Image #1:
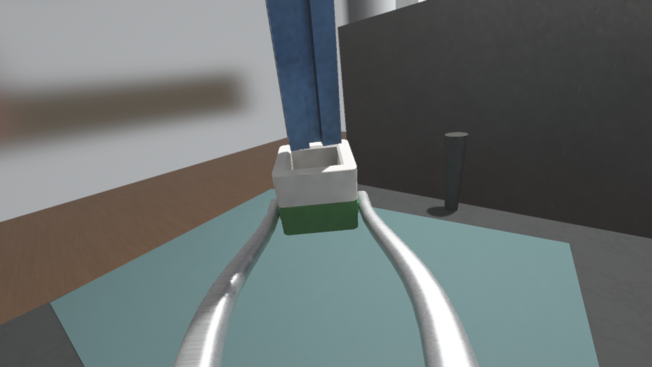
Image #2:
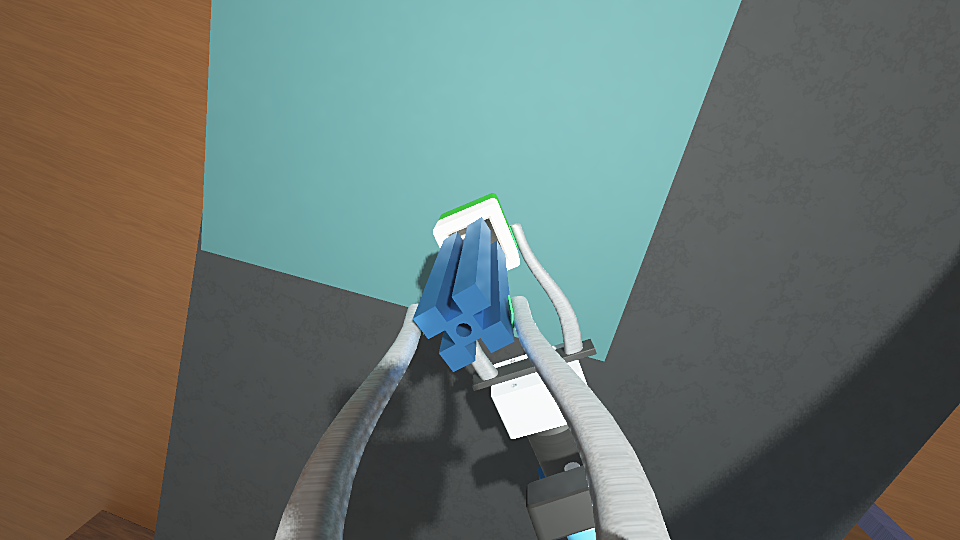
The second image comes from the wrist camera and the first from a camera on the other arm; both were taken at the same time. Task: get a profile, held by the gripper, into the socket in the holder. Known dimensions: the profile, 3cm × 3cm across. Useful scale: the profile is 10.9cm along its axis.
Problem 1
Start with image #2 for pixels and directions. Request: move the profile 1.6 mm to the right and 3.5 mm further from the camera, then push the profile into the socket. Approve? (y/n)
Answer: No. Roll the profile 9 deg clockwise, as seen from its back end. Then make that move, and guide it straight in.
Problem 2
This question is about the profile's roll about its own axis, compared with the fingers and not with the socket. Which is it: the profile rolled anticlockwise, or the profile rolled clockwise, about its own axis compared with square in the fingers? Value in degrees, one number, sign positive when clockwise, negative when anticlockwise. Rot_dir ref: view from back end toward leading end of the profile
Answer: -28
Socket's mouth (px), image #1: [313, 155]
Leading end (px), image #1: [312, 139]
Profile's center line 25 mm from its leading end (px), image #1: [307, 97]
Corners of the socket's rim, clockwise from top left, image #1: [290, 148], [336, 144], [341, 163], [286, 168]
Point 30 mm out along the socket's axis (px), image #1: [308, 107]
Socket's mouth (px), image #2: [476, 247]
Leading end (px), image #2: [474, 246]
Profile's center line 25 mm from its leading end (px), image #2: [472, 259]
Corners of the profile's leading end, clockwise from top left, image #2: [443, 239], [481, 216], [505, 254], [467, 275]
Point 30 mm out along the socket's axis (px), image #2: [475, 262]
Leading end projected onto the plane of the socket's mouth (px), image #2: [475, 242]
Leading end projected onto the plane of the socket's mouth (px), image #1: [314, 153]
